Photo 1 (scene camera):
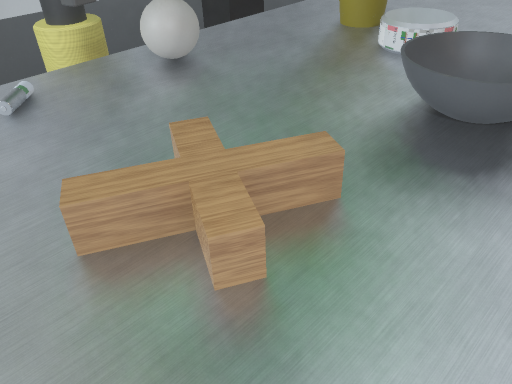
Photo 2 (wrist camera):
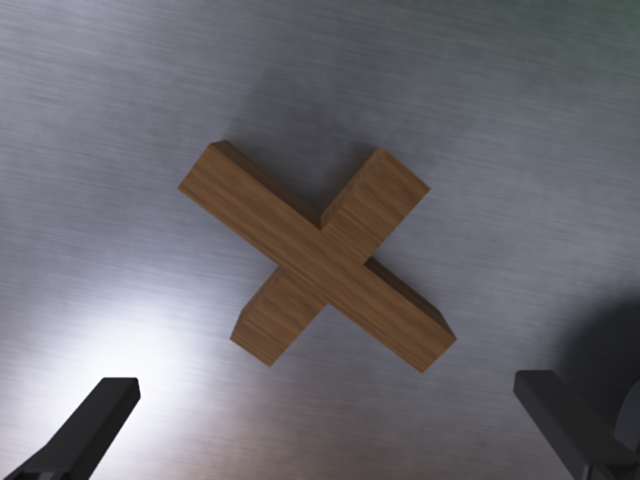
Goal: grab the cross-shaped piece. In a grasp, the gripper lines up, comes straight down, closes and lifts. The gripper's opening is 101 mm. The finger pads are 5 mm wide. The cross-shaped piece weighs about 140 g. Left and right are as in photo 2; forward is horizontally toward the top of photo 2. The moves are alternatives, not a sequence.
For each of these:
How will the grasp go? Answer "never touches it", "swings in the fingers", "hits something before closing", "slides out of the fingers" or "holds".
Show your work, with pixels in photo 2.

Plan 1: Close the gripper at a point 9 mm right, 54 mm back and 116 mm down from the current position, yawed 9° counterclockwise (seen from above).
Open fingertips: (253, 354) and (426, 326)
Their height above the table: 14 mm
Way in: a finger hits the cross-shaped piece at (437, 349).
Answer: hits something before closing

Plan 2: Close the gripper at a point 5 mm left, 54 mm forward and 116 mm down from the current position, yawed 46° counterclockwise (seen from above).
Open fingertips: (249, 220) and (386, 69)
Their height above the table: 14 mm
Way in: a finger hits the cross-shaped piece at (236, 227).
Answer: hits something before closing
